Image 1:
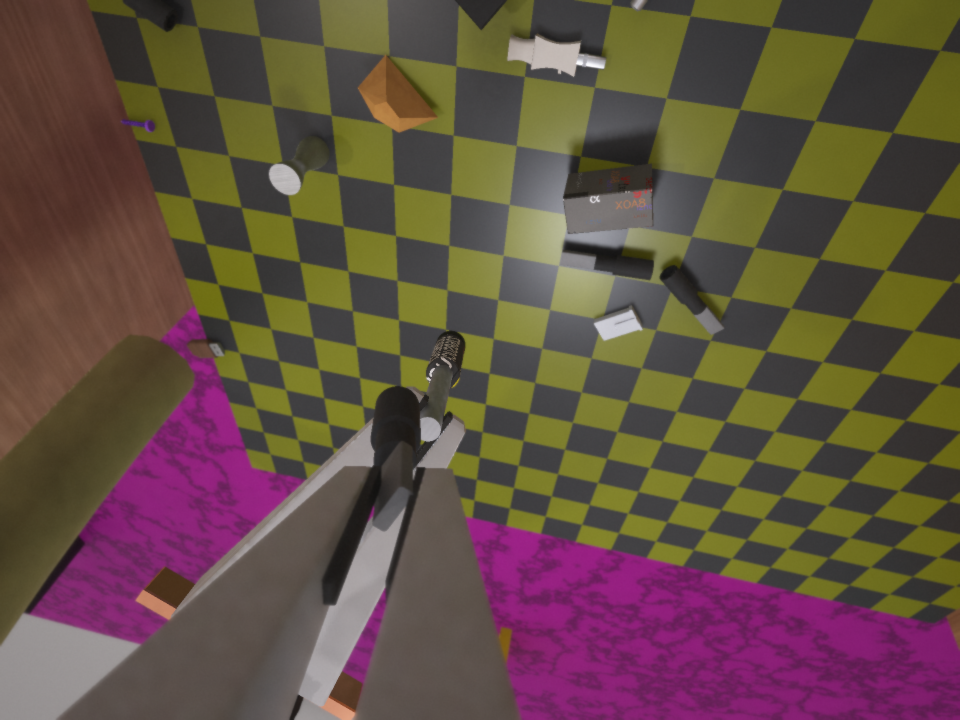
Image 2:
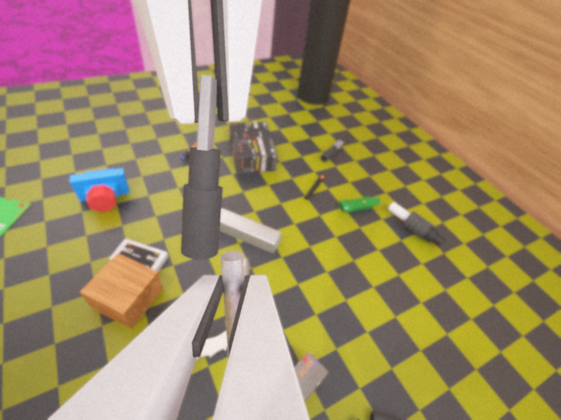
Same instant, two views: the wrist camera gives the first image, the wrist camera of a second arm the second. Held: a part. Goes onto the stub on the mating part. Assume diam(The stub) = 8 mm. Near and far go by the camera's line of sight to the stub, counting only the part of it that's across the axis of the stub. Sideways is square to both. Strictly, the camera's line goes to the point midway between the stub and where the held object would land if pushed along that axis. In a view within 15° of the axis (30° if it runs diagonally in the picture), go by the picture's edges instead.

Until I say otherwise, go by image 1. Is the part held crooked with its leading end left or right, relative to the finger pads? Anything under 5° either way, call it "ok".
left
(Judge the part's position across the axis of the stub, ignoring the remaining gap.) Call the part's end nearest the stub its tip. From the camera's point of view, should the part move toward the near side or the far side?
Toward the far side.
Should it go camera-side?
No.
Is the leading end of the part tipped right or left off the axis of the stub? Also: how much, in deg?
left, 7.7°
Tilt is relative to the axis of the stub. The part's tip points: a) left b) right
a
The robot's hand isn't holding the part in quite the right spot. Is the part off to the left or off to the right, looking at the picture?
It's off to the left.
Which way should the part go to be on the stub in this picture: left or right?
right
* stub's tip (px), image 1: x=427, y=429
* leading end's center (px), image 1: x=397, y=406
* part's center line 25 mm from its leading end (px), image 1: x=395, y=439
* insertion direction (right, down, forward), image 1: [0.01, -0.26, 0.96]
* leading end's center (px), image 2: x=199, y=252
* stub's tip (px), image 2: x=232, y=256
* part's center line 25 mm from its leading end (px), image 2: x=203, y=184
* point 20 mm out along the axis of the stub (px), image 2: x=229, y=203
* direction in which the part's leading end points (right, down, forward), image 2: [-0.11, 0.96, 0.24]
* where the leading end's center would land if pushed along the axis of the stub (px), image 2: x=199, y=254
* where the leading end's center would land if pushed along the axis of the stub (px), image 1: x=398, y=405
